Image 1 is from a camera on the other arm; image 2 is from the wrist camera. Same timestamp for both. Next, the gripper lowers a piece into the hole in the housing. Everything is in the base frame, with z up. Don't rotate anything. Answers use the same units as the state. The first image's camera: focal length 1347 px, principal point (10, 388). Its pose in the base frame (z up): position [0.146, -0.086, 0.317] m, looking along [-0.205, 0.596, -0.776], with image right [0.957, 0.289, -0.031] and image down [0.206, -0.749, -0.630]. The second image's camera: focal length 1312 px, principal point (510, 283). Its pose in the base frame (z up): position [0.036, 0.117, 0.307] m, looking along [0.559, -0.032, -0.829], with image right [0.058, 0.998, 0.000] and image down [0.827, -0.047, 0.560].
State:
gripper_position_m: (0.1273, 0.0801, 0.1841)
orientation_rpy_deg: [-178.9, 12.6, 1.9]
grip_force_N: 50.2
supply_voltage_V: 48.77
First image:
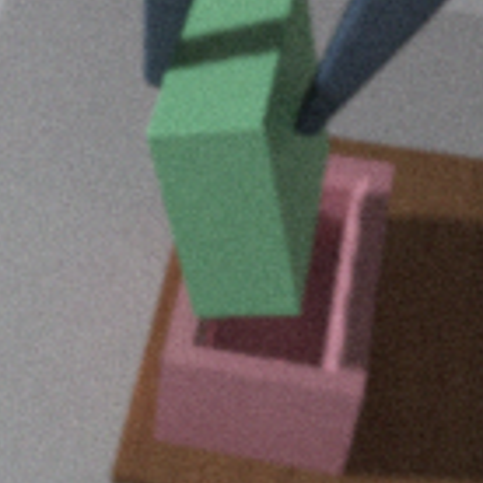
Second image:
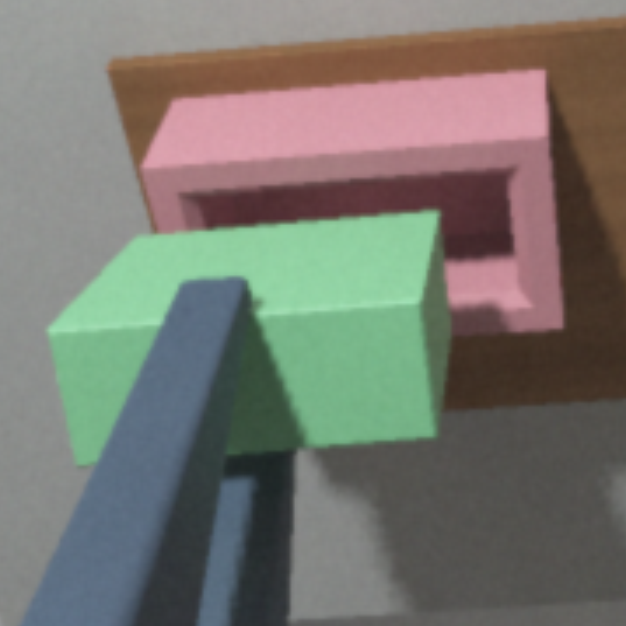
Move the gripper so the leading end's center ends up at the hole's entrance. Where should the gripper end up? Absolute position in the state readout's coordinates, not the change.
(0.1309, 0.0874, 0.1716)
